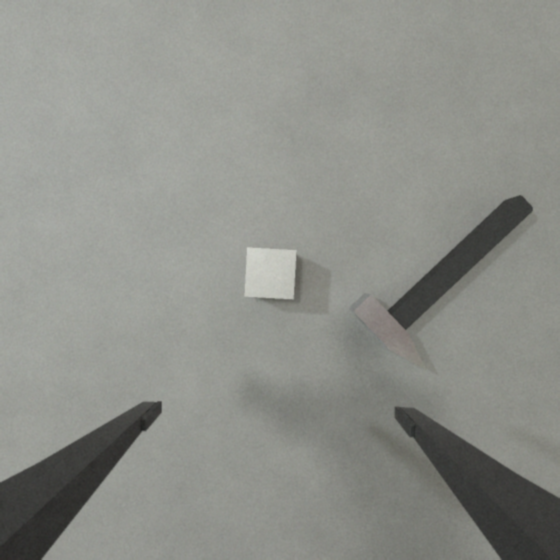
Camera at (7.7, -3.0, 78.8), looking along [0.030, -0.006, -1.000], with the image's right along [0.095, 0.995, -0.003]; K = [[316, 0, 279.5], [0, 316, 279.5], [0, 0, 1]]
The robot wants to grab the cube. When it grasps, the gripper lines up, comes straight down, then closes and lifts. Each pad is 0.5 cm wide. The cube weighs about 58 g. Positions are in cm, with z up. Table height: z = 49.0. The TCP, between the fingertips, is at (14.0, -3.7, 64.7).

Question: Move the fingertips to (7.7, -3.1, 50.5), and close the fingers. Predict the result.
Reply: It's held firmly, and lifts cleanly.

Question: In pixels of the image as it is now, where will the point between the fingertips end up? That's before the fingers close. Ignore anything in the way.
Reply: (280, 270)
